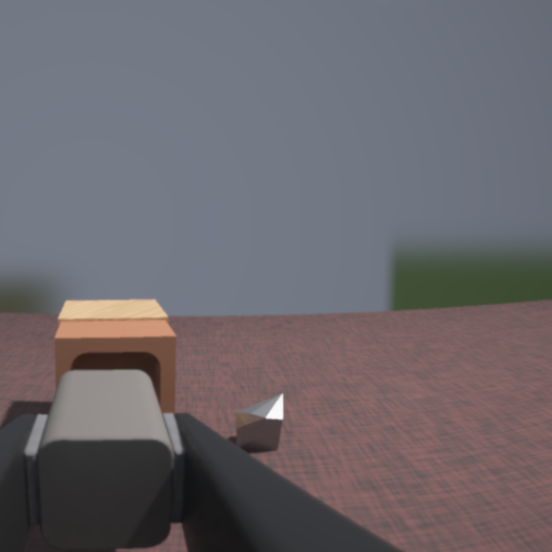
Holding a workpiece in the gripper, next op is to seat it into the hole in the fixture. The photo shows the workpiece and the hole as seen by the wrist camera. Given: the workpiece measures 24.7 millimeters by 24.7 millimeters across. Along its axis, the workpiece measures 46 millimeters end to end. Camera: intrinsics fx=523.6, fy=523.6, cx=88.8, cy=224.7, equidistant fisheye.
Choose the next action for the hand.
Move the workpiece 3.3 mm right and 0.7 mm towards the camera. Then push it straight in.
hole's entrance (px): (115, 395)
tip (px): (105, 413)
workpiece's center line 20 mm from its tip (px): (105, 443)
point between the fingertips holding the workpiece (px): (105, 447)
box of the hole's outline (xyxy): [70, 351, 161, 436]
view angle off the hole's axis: 18°
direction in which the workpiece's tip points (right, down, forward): [0.03, 0.01, 1.00]
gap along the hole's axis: 13.5 mm
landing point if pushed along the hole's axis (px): (104, 397)
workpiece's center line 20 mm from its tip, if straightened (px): (105, 443)
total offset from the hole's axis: 3.4 mm
